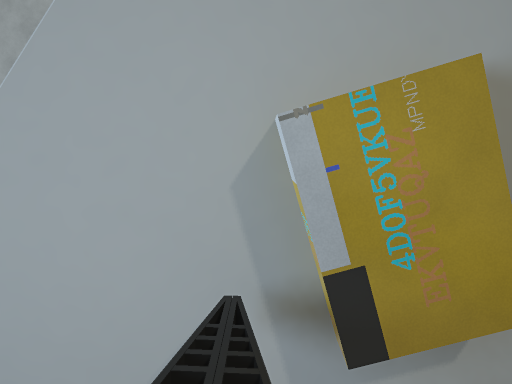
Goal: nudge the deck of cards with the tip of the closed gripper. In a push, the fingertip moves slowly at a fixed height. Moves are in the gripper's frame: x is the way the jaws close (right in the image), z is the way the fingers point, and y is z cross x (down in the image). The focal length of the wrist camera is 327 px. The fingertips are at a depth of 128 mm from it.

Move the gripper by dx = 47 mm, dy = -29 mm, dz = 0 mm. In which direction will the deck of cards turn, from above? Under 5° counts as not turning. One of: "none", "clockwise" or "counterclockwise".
none
